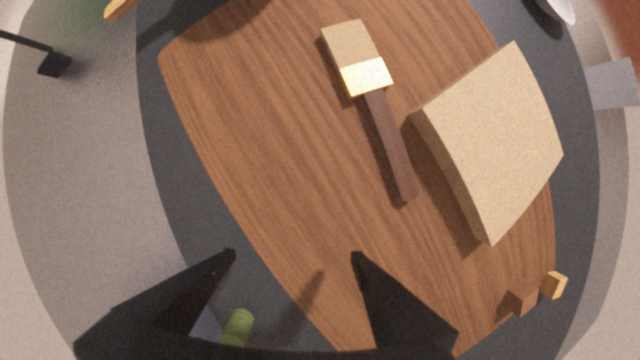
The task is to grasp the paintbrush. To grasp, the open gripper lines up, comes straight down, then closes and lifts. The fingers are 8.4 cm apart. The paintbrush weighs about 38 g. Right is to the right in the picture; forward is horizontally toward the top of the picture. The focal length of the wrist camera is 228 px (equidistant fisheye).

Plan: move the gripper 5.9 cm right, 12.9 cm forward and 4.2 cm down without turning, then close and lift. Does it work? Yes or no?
Yes

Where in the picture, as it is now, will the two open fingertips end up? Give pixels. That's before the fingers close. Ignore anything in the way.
[315, 88] and [408, 94]

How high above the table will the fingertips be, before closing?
0.6 cm

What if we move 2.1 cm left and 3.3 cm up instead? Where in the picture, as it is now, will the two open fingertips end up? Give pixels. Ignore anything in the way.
[190, 271] and [322, 281]

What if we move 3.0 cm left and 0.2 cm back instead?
[201, 253] and [309, 259]
